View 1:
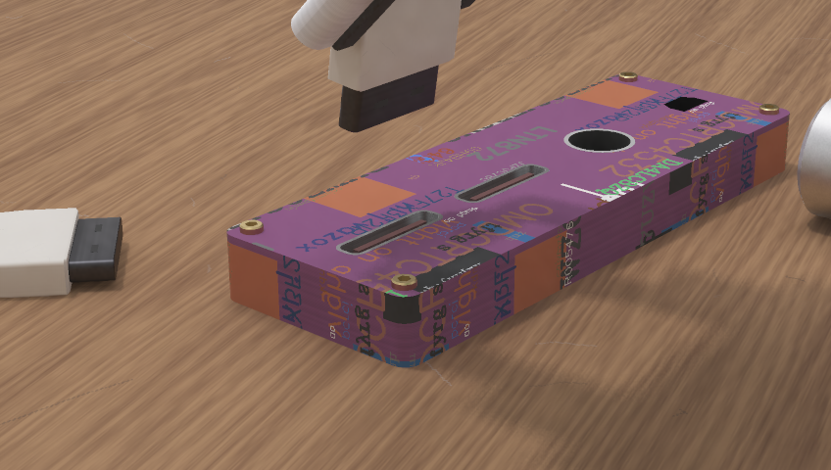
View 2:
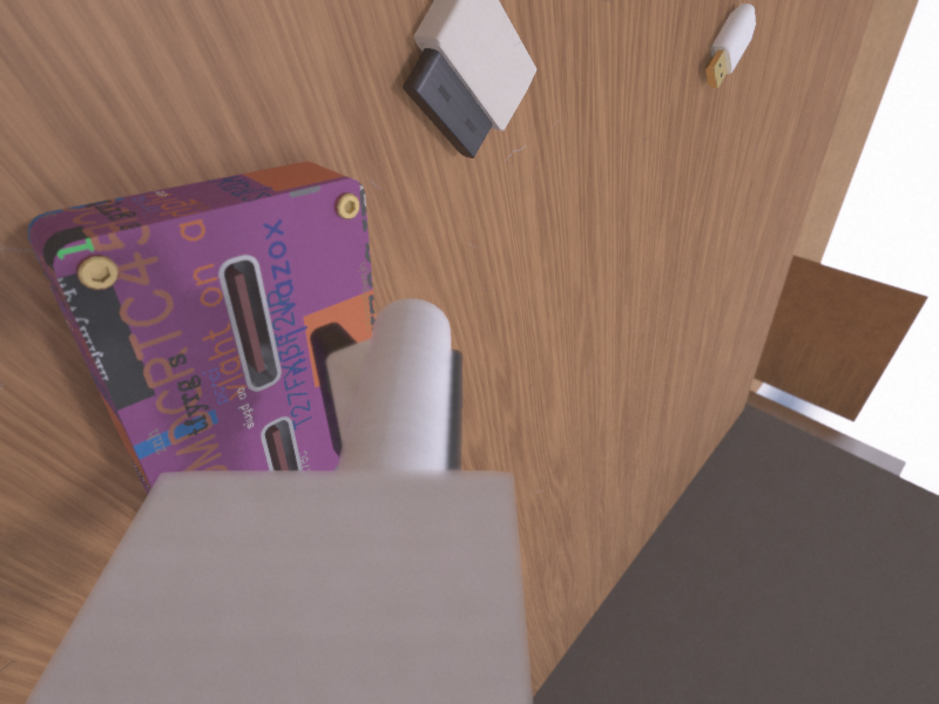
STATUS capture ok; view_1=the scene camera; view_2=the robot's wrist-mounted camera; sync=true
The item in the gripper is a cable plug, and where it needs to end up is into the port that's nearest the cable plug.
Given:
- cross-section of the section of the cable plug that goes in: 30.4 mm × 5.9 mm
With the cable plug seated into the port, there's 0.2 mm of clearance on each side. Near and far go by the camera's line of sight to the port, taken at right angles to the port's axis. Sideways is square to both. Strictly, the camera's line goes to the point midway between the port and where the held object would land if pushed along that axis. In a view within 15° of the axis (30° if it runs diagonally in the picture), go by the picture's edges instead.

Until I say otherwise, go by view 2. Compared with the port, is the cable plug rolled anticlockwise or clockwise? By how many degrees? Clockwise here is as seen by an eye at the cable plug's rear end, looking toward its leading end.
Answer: anticlockwise, 3°

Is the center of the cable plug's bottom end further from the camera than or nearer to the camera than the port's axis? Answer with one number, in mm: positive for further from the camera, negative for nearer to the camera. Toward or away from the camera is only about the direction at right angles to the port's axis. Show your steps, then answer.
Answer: View 2: leading end at [336, 391], port at [252, 327]
View 1: leading end at [387, 114], port at [390, 231]
Let g be the gap along the axis, d the offset away from view 2's camera, and s the offset downward in view 2
s ≈ -0.7 mm
In view 2 it looks 18.6 mm out along the axis: 0.59 g + 0.81 d = 18.6
In view 1 it looks 27.5 mm out along the axis: 0.92 g + 0.38 d - 0.08 s = 27.5
Solving: g = 29.1 mm, d = 1.8 mm
Answer: +1.8

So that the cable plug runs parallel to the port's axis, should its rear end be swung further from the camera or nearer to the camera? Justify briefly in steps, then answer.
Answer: If it were straight, the cable plug would be seen about 46° from end-on
It's seen about 44° from end-on
Its rear end leans 46 - 44 = 2° nearer to the camera, so its leading end points further from the camera
Answer: further

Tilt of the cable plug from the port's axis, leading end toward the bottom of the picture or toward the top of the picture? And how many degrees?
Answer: up, 7°
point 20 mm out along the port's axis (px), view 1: [389, 153]
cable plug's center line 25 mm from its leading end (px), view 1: [398, 13]
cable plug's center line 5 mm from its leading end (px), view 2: [348, 406]
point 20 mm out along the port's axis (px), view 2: [302, 368]
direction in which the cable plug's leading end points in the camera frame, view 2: [-0.61, -0.49, 0.63]
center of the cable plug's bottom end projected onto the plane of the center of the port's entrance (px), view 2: [260, 329]
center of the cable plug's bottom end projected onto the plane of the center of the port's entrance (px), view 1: [389, 228]
